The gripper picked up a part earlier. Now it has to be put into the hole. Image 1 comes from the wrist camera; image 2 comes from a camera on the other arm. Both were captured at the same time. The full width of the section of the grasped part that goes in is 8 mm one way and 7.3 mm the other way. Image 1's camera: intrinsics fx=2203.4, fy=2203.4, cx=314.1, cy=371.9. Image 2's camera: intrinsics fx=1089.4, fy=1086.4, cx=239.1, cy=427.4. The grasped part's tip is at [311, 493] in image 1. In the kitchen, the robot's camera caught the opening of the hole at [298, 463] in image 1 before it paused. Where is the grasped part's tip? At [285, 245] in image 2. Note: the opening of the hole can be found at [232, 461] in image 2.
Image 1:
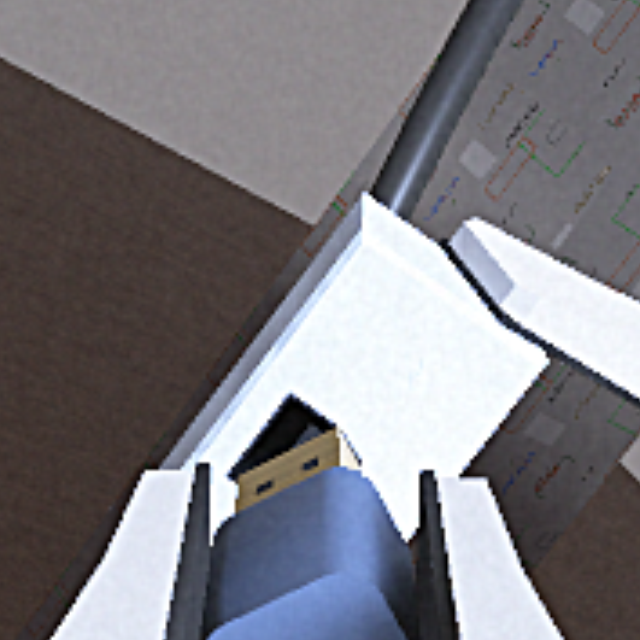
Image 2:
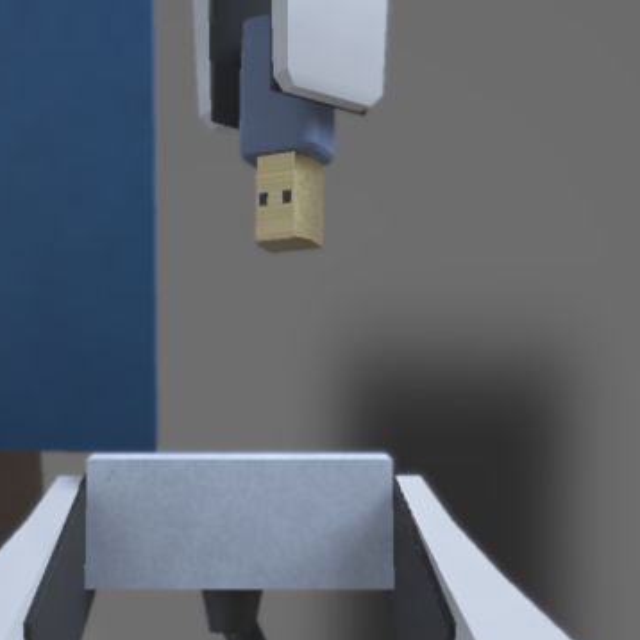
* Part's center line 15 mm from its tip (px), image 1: [311, 569]
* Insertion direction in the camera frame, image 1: [0.04, -0.27, 0.96]
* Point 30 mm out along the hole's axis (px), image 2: [232, 240]
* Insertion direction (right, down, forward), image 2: [0.00, 0.99, -0.11]
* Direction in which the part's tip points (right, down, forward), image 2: [-0.02, 1.00, -0.08]
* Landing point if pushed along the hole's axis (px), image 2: [286, 462]
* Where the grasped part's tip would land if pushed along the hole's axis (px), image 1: [325, 379]
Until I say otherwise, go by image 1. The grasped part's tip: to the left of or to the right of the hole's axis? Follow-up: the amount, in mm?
1 mm right
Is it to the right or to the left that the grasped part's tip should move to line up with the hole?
Left
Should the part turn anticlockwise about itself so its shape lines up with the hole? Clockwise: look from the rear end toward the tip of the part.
Yes
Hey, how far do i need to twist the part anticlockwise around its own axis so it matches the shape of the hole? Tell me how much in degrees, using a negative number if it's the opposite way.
+27
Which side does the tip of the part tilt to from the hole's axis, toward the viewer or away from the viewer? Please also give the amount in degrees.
0°
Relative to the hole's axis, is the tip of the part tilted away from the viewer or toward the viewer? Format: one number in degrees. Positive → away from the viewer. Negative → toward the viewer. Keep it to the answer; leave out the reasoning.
0
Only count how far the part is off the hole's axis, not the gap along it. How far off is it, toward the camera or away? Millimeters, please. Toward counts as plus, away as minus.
+8 mm
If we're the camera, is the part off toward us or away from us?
toward us
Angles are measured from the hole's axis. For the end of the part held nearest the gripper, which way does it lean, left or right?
right
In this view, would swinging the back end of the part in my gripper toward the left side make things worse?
No
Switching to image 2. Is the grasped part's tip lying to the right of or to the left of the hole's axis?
Right
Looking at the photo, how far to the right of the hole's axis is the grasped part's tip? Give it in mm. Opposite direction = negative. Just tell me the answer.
+7
